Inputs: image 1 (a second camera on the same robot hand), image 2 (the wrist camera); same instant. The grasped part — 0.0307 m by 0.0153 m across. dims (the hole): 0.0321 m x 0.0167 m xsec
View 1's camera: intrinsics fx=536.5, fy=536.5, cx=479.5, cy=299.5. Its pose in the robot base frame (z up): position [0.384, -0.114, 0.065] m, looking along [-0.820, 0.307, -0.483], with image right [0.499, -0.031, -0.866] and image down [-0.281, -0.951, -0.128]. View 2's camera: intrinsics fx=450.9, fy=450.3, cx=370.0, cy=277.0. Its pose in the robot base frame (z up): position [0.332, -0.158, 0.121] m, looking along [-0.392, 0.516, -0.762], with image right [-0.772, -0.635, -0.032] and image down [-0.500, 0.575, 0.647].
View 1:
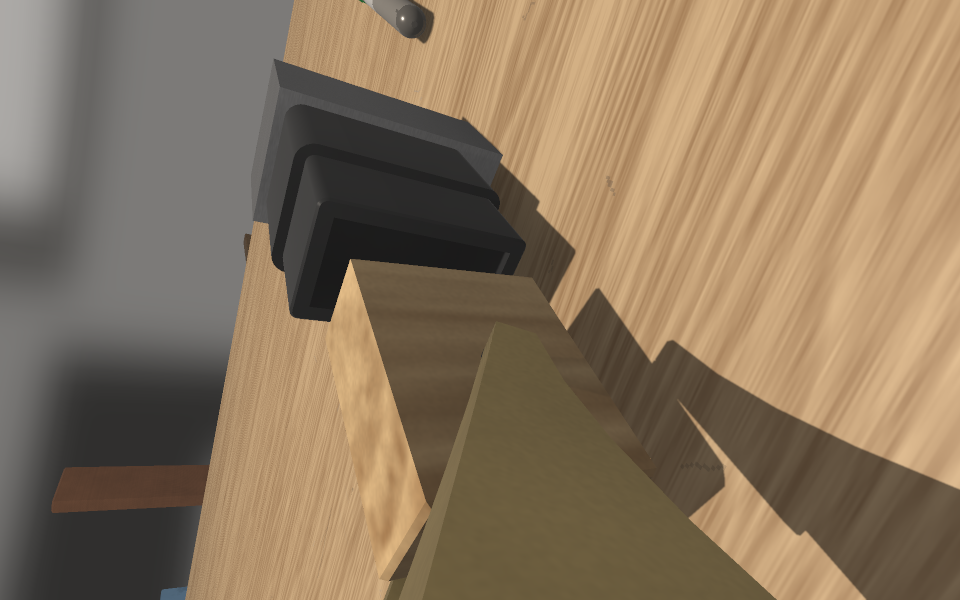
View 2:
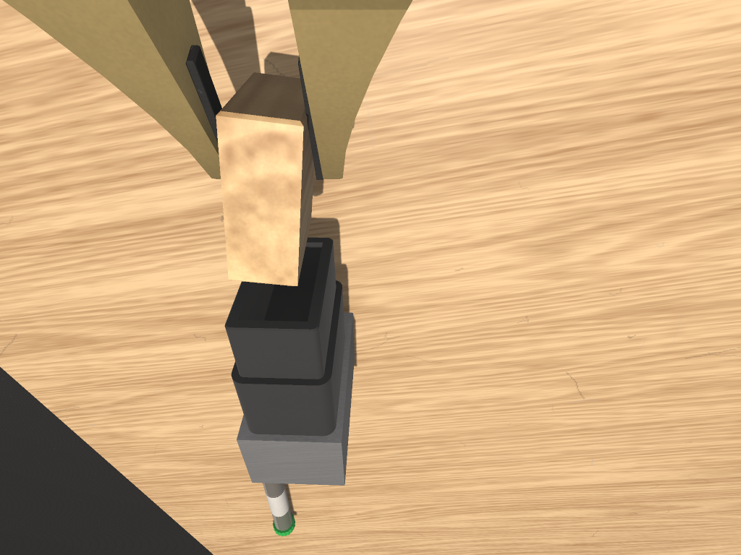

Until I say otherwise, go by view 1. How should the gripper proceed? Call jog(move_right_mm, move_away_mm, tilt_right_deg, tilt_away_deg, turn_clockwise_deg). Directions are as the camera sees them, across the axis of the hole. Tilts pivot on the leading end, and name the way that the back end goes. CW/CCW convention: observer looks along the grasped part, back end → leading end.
jog(-0.9, 1.0, 2, -8, 2)
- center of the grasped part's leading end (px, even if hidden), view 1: (431, 303)
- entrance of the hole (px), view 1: (414, 278)
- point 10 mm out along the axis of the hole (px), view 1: (429, 311)
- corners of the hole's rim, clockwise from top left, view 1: (334, 217), (510, 253), (476, 326), (309, 306)
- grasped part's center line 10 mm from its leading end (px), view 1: (451, 349)
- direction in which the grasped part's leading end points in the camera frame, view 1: [-0.35, -0.66, 0.66]
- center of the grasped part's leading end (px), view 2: (274, 248)
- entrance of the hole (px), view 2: (284, 277)
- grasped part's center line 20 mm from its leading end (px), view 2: (274, 174)
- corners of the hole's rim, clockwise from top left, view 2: (266, 241), (322, 242), (307, 321), (238, 319)
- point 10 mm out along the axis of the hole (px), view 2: (279, 247)
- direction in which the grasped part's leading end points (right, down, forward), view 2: [-0.13, 0.80, 0.59]
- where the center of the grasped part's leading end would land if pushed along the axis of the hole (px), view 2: (279, 277)
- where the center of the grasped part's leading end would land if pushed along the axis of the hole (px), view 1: (416, 272)
